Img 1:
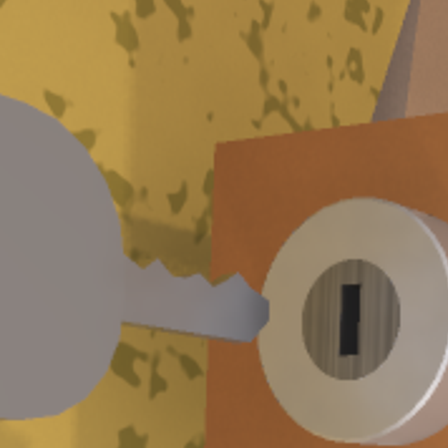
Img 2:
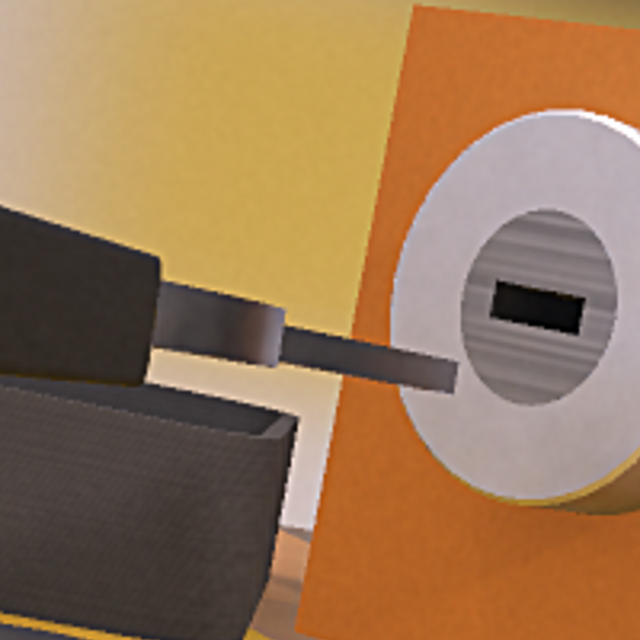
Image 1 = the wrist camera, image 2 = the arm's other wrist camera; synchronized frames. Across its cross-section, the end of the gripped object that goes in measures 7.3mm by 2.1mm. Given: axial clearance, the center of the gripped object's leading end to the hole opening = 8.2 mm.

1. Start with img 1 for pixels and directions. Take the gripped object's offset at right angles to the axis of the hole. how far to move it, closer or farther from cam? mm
closer, 5.8 mm

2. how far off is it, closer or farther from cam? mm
farther, 5.8 mm

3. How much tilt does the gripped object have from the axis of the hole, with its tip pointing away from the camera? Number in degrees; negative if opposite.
0.0
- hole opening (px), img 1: (349, 319)
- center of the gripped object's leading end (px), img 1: (261, 311)
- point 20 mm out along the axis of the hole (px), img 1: (230, 295)
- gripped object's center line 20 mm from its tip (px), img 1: (126, 285)
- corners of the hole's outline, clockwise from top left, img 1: (341, 284), (360, 283), (358, 355), (339, 355)
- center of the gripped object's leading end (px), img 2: (442, 376)
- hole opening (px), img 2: (537, 307)
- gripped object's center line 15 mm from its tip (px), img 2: (282, 344)
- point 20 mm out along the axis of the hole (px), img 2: (338, 256)
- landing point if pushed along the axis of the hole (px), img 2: (518, 392)
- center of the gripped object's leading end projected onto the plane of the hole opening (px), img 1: (307, 320)

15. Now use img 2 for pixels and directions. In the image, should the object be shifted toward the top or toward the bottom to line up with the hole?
Toward the top
